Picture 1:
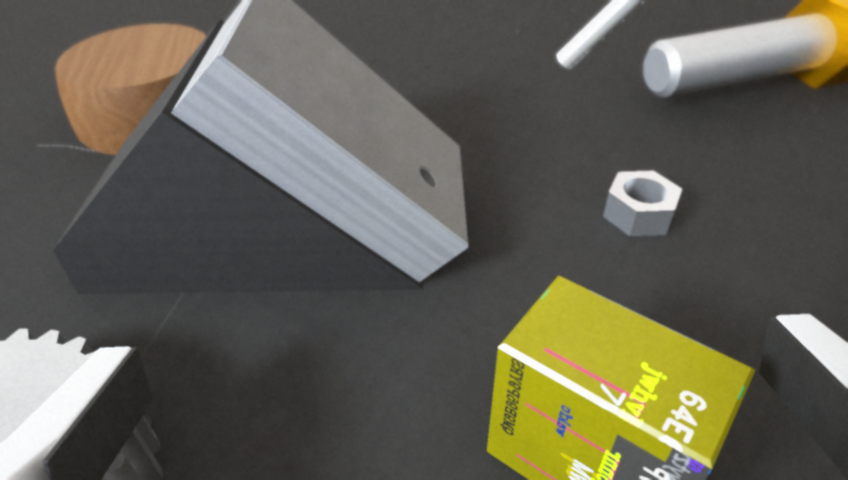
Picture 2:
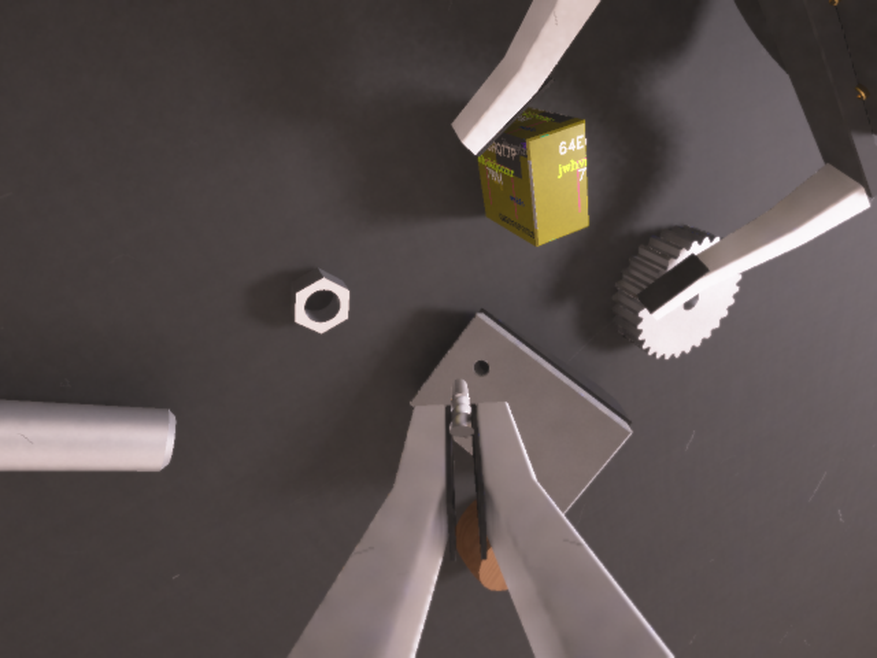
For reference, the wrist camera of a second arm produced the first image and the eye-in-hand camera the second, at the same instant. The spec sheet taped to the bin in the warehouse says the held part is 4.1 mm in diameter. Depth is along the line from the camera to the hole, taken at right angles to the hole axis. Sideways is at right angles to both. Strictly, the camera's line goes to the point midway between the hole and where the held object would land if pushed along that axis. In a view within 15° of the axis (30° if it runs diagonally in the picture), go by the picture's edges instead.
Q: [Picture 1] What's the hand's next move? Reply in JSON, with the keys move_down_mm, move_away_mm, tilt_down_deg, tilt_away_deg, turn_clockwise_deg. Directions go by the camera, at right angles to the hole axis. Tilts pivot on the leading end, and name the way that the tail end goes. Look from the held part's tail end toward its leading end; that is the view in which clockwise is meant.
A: {"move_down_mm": 0.7, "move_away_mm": -1.3, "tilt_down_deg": 4, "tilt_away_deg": 10, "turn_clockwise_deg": 0}
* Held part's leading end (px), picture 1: (562, 62)
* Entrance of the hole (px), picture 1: (428, 176)
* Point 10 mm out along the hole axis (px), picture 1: (461, 150)
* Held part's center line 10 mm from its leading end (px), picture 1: (601, 25)
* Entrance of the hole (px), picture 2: (481, 367)
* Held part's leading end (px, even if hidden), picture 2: (459, 386)
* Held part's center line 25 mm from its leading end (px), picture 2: (460, 400)
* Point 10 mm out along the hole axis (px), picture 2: (477, 371)
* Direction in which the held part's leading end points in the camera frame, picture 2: [0.03, -0.01, 1.00]
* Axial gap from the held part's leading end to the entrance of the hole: 38 mm
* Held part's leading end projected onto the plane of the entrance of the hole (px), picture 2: (478, 371)
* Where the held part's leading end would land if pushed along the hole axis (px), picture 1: (428, 173)

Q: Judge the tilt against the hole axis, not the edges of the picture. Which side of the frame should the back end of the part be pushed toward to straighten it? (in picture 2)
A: Left

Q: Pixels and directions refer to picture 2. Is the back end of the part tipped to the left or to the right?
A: right
